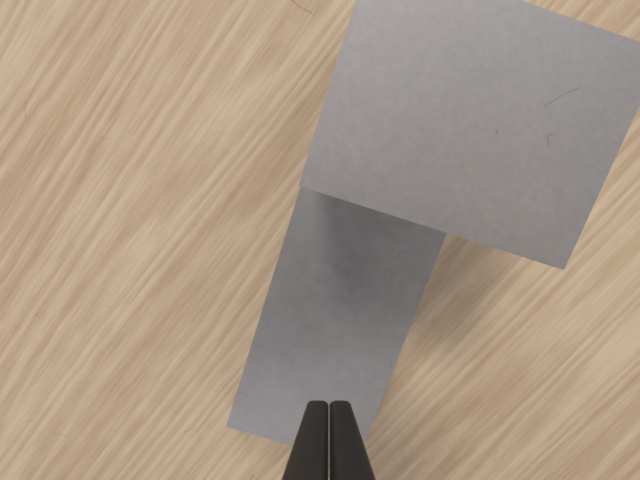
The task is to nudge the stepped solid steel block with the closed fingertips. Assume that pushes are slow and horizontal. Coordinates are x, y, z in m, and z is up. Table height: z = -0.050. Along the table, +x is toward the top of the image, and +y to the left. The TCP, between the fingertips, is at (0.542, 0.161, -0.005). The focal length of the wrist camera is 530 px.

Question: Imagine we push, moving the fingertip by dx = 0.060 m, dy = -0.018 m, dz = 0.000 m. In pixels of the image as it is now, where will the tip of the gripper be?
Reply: (427, 126)

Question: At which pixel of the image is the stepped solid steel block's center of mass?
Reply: (394, 185)

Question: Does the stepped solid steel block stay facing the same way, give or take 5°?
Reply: Yes.
